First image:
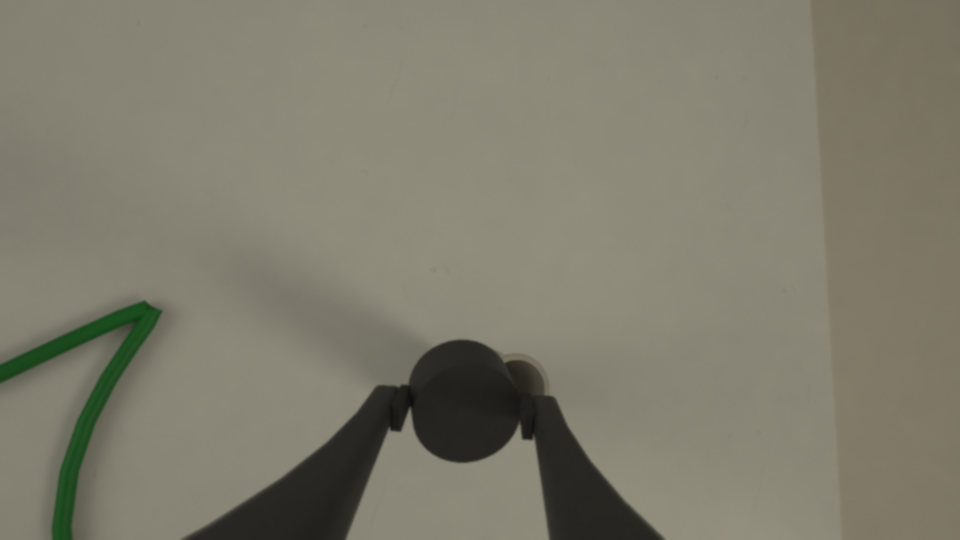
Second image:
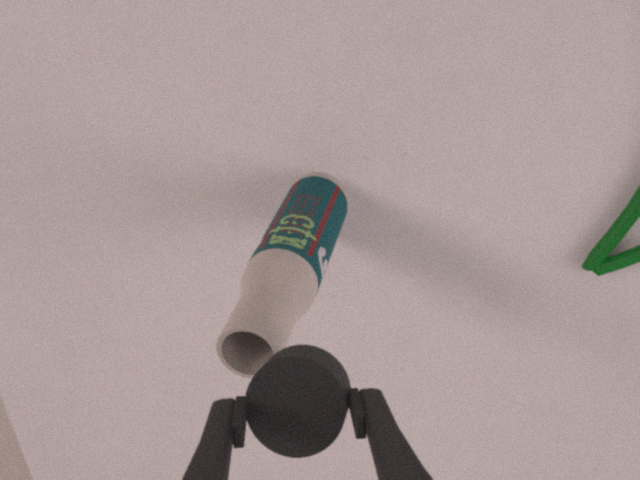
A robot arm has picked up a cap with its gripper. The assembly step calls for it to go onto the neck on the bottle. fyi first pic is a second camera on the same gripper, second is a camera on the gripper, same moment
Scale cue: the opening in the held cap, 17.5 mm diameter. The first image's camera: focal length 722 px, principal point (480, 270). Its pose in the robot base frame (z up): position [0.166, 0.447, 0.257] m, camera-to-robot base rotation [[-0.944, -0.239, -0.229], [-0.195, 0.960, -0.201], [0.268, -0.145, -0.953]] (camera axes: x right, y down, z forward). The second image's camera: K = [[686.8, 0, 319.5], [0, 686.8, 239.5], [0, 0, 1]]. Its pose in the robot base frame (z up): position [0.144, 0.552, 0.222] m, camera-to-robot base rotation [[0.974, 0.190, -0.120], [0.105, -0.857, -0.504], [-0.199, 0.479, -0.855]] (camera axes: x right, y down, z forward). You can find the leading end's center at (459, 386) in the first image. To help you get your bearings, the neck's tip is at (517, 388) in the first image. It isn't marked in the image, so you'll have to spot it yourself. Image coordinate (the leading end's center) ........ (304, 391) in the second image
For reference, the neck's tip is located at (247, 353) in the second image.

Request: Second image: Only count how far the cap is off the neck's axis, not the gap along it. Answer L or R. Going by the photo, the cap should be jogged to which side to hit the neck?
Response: L
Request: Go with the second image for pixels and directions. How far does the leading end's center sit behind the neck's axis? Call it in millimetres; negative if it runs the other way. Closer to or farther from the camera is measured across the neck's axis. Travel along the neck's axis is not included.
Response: -6.3
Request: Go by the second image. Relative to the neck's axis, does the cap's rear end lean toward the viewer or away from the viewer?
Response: Toward
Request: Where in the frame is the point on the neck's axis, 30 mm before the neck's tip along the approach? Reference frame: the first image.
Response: (565, 390)
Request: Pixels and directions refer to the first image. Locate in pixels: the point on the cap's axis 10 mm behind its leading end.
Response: (465, 407)
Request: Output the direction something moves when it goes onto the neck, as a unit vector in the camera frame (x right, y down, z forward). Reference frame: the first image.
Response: [-0.27, 0.15, 0.95]
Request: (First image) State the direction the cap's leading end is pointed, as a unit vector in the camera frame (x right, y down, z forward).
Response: [-0.16, -0.29, 0.94]
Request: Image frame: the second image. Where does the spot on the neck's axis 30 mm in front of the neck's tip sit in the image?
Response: (207, 439)
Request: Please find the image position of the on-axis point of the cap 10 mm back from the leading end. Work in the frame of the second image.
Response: (296, 403)
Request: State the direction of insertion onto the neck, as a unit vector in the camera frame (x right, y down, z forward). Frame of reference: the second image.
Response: [0.20, -0.48, 0.86]
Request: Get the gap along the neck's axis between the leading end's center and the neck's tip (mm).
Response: 11.8 mm
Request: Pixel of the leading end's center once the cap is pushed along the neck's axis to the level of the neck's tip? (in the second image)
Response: (314, 359)
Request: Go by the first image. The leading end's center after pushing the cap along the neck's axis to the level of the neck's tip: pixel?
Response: (446, 385)
